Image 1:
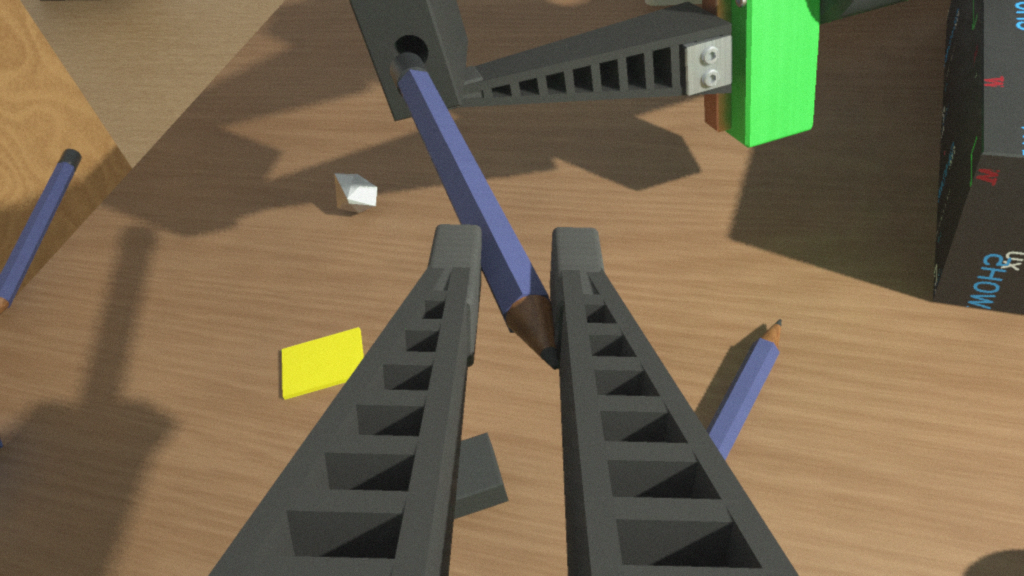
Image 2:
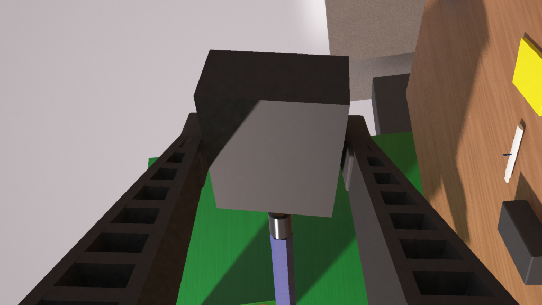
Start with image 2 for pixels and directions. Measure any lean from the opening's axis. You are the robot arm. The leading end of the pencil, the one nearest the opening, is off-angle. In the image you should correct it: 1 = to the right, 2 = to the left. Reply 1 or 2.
1

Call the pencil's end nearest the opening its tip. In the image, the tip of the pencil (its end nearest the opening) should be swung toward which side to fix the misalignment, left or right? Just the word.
right

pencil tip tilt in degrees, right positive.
-2

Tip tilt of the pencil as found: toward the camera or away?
As found, the tip is tilted 16° away from the camera.

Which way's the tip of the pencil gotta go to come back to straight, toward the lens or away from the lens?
Toward

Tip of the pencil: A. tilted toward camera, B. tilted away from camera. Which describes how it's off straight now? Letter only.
B
